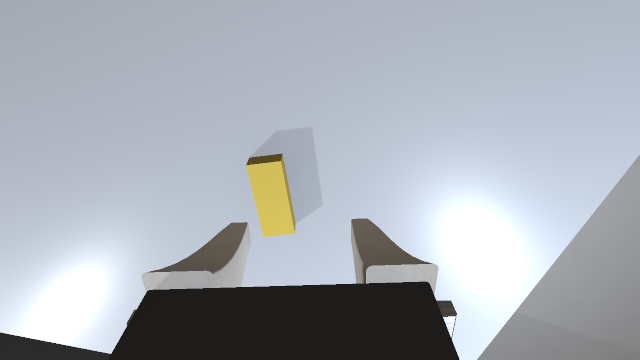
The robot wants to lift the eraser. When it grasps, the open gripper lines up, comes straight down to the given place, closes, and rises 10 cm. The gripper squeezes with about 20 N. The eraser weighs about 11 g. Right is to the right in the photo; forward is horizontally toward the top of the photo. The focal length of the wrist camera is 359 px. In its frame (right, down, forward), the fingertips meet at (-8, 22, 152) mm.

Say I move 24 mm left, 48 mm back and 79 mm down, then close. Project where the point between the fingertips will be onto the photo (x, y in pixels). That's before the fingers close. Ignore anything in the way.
(271, 221)

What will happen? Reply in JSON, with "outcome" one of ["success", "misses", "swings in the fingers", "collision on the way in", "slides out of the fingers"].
{"outcome": "success"}

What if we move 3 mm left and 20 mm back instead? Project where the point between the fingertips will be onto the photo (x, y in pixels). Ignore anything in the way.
(293, 268)

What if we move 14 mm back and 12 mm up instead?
(300, 275)

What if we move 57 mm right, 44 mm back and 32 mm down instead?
(405, 261)

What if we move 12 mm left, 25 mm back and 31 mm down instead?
(281, 235)
